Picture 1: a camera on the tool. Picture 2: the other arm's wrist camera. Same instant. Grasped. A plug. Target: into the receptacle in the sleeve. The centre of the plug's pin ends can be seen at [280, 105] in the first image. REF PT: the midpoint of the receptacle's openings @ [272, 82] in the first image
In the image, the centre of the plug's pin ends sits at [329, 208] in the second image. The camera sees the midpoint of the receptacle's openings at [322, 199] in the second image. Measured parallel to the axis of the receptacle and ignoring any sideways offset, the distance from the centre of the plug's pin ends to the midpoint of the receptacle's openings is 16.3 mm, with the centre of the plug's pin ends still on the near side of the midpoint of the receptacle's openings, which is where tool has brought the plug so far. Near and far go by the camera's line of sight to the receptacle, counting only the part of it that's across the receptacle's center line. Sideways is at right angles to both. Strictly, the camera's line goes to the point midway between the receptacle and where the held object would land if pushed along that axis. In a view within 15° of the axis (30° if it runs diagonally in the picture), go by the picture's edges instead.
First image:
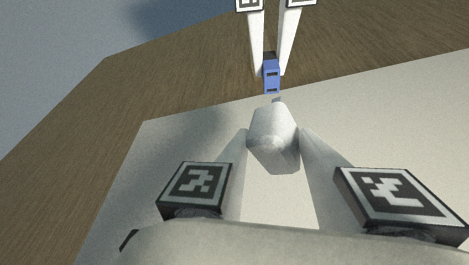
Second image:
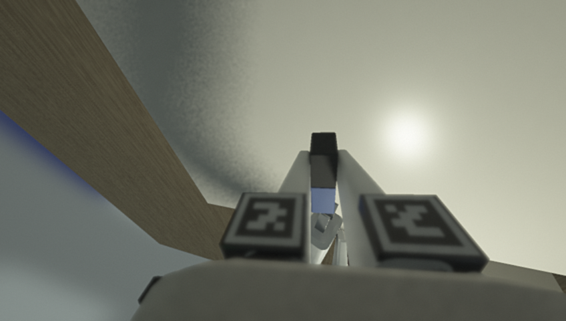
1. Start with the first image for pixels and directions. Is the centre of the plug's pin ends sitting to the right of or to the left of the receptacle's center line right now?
right

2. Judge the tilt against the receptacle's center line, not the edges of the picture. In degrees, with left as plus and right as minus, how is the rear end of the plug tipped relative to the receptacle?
+13°

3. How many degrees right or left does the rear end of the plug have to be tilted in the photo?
13° right.
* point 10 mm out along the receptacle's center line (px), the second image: [322, 211]

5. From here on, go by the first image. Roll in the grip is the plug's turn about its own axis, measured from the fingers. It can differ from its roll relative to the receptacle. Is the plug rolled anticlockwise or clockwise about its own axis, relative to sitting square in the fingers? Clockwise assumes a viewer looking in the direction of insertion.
anticlockwise
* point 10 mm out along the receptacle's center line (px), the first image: [273, 89]

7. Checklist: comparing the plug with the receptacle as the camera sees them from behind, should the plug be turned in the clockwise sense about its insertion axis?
Yes

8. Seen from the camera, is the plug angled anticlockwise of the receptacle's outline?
Yes
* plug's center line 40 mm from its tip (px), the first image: [273, 151]
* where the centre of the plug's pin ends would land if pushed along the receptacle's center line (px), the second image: [330, 188]
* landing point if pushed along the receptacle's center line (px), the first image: [277, 92]
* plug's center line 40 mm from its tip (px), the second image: [315, 242]

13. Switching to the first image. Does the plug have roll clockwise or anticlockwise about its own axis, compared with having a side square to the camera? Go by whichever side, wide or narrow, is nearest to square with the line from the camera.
anticlockwise

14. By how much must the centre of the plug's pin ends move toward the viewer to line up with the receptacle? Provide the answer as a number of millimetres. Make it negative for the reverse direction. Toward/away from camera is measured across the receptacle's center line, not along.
9.3

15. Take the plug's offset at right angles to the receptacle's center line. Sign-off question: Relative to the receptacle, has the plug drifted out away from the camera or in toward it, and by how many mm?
Out away from the camera, 9.3 mm
